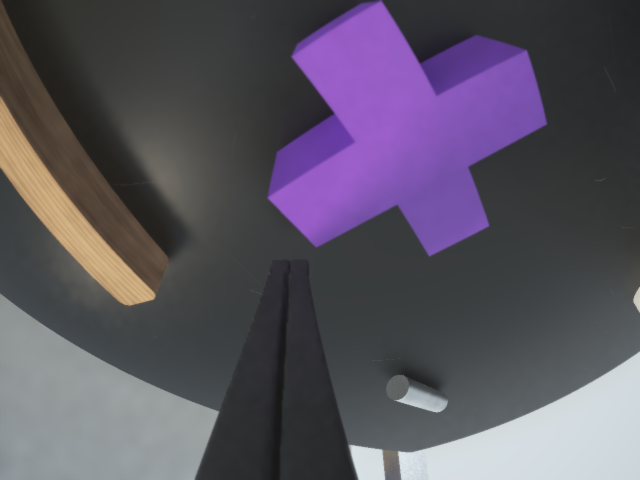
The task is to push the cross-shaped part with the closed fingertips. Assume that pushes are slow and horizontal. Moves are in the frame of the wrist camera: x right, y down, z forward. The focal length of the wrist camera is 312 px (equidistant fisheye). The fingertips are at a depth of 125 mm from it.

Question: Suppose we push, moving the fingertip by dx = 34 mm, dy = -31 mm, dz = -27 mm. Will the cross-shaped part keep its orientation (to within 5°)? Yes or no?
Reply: Yes

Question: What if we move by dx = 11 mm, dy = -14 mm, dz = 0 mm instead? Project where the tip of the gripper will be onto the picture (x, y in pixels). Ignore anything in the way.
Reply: [317, 240]

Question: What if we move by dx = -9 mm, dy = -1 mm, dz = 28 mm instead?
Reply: [277, 267]

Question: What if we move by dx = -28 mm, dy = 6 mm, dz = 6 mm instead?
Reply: [228, 285]

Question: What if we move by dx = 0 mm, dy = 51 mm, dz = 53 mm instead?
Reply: [300, 348]

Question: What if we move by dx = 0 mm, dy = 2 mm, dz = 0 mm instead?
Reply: [291, 280]

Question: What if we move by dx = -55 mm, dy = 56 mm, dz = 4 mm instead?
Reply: [181, 385]

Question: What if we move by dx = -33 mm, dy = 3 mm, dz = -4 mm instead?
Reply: [211, 281]
